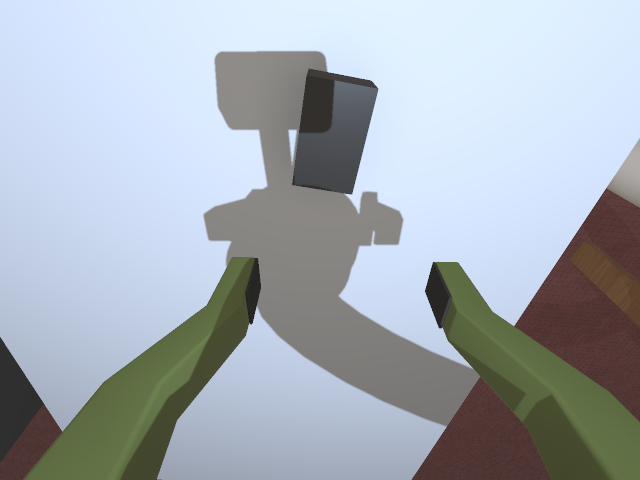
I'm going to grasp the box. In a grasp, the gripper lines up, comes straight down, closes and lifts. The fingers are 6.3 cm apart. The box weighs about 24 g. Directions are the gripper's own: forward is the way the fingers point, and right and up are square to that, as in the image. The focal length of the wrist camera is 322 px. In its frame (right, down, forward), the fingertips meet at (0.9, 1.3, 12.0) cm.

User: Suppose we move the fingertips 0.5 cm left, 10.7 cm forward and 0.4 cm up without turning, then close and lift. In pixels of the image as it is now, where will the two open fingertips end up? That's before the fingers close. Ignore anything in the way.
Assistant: (279, 160) and (377, 162)

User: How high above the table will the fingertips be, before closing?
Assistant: 3.8 cm

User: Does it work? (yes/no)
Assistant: no

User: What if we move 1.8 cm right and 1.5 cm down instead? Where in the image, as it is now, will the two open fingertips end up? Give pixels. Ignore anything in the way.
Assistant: (307, 302) and (465, 305)

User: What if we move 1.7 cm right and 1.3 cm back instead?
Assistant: (304, 298) and (489, 302)

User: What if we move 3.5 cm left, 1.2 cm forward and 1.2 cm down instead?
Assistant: (184, 275) and (333, 278)

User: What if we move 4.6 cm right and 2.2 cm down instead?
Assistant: (375, 316) and (527, 319)

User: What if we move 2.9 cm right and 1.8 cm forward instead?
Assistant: (335, 247) and (485, 250)

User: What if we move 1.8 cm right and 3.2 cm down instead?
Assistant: (308, 331) and (455, 334)

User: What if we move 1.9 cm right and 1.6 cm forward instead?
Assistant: (311, 249) and (464, 253)

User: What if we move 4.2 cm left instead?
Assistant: (146, 270) and (315, 274)
